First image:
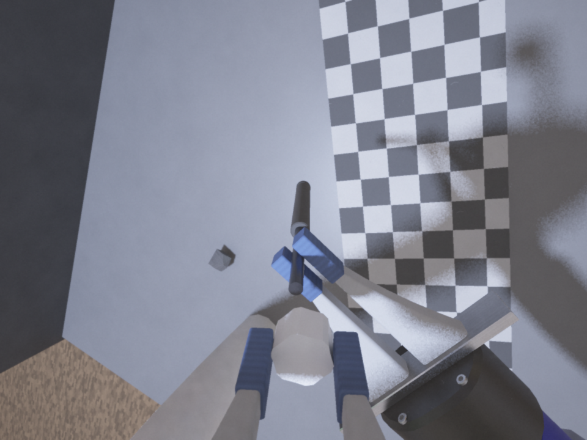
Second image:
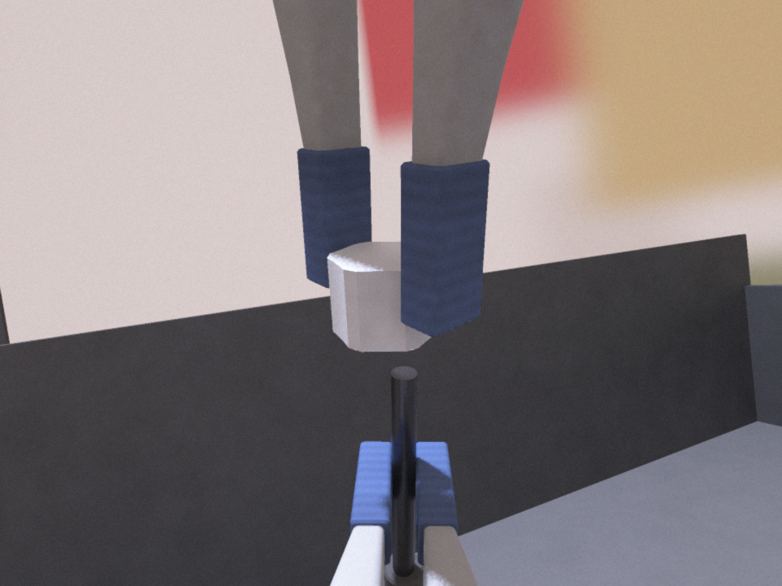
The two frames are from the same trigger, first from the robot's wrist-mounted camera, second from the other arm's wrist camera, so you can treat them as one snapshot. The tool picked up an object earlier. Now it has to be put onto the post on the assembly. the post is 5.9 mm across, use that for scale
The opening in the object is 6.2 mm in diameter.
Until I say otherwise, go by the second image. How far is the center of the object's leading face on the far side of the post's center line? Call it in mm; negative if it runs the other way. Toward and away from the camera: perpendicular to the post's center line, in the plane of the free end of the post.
-8.5
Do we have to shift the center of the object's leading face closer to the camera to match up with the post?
No
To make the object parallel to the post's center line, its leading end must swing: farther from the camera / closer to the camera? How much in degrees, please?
Farther, 1.4°
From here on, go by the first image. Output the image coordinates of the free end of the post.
x=295, y=288
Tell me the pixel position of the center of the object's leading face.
x=304, y=331
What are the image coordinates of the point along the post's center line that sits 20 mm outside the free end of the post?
x=293, y=319
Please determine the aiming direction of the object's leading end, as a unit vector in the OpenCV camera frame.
[0.08, -0.34, 0.94]
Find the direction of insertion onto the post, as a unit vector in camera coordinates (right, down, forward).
[0.04, -0.34, 0.94]
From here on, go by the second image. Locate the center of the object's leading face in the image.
x=386, y=329
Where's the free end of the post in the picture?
x=404, y=373
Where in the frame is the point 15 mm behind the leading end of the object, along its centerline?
x=383, y=255
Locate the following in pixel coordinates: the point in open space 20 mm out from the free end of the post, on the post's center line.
x=404, y=289
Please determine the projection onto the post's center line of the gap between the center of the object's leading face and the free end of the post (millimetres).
15.1 mm
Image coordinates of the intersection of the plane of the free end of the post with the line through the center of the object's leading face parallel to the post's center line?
x=387, y=394
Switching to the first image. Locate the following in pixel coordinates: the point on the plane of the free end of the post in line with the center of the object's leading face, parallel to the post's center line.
x=305, y=307
